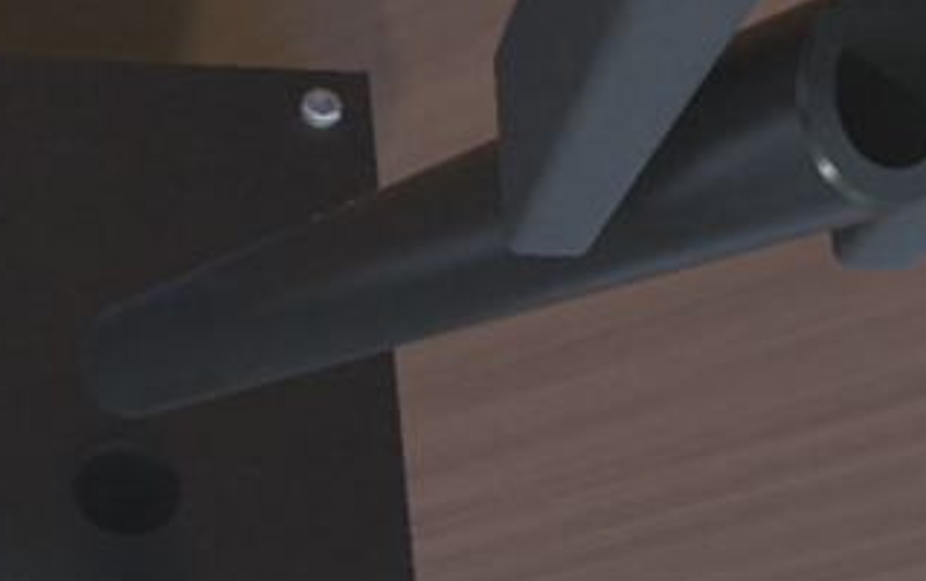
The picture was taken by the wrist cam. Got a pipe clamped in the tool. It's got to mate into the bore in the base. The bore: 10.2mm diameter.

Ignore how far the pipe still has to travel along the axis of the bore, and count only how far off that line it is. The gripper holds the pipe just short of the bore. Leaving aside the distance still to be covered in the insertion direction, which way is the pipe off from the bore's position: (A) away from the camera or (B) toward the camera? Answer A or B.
A
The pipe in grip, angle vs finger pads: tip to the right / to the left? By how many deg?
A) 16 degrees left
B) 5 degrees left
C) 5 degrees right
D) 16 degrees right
A
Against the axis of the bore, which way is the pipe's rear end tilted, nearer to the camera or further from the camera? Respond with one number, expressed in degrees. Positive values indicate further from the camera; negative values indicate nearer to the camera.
-23
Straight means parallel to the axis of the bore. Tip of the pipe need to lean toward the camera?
Yes
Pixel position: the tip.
[131, 360]
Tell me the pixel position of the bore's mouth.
[127, 486]
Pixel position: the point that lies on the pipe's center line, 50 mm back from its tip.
[435, 253]
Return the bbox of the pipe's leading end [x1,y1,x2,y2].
[79, 304, 182, 417]
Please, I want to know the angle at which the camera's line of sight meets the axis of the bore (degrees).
32 degrees
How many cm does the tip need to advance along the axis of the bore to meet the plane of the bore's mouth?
0.8 cm
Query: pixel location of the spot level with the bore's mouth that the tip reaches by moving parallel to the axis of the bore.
[121, 408]
